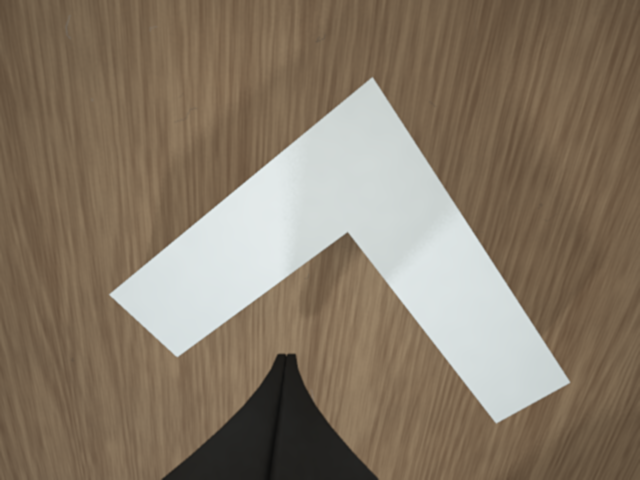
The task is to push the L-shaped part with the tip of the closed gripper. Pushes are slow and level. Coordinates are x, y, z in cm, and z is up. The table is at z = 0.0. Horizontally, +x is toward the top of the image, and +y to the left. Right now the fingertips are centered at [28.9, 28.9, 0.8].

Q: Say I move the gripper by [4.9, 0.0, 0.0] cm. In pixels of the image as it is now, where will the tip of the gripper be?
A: [281, 204]

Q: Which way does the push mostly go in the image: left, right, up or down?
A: up

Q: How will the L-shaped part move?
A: It slides, and turns clockwise by about 20° (seen from above).
